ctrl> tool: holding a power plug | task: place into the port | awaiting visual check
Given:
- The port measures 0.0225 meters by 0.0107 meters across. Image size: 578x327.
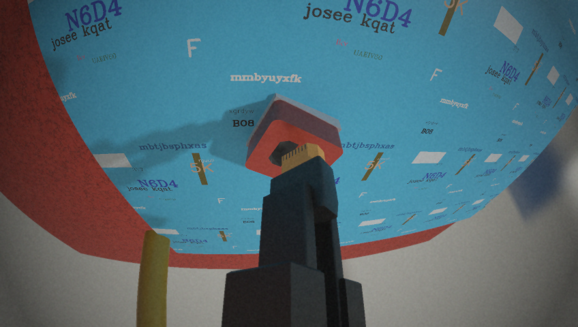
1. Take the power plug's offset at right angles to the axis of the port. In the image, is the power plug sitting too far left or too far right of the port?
Right

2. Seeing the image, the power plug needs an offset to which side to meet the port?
The left

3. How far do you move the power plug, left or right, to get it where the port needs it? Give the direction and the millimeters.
10 mm left

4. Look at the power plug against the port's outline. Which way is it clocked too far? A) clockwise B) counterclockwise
A

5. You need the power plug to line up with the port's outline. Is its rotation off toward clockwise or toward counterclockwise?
It's off toward clockwise.

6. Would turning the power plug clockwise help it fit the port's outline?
No.

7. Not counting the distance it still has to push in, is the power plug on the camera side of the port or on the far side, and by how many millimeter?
On the camera side, 16 mm.

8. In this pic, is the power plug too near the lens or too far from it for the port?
Too near

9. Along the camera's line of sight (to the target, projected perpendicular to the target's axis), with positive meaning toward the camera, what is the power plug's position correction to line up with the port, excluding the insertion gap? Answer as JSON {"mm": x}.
{"mm": -16}
